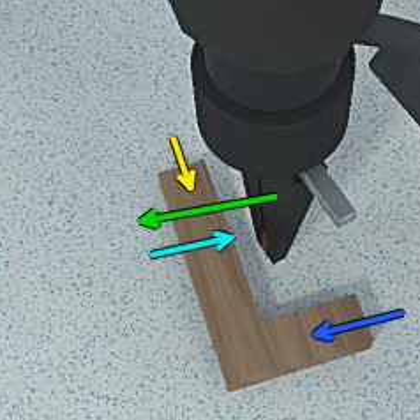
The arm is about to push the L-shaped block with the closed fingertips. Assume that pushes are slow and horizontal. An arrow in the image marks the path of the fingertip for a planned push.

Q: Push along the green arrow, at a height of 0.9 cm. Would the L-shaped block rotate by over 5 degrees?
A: Yes.
